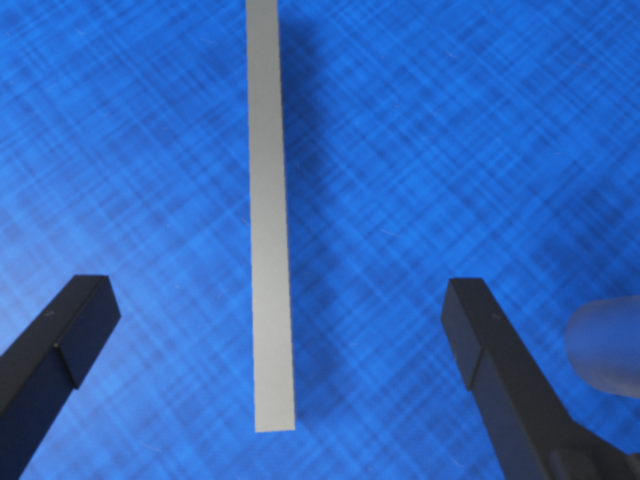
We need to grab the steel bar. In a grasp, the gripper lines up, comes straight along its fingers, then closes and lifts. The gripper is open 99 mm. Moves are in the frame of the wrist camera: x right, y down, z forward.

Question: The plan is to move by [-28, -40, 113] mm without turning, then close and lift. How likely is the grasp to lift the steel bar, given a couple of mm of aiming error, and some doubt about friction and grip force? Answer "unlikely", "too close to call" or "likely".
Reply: likely

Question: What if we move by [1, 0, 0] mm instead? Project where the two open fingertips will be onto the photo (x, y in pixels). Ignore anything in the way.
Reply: [119, 296] and [447, 298]

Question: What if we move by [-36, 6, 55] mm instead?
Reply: [95, 291] and [323, 293]

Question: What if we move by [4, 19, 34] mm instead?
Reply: [169, 333] and [426, 335]

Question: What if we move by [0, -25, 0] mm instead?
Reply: [117, 214] and [445, 217]

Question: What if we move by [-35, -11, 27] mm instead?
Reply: [56, 256] and [326, 259]

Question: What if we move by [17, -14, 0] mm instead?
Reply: [171, 250] and [498, 253]

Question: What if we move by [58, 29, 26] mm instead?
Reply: [310, 366] and [579, 367]
